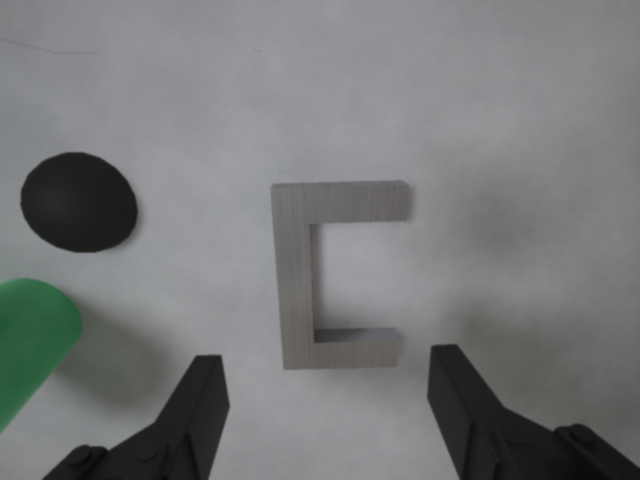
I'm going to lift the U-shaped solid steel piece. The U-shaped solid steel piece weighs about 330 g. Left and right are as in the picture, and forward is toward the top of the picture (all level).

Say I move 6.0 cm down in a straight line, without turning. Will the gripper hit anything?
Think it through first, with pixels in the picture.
Path of the gripper's tip: (327, 376) to (323, 291)
Height above the table: 7.6 cm to 1.6 cm
Nothing is in the way.
Answer: No.
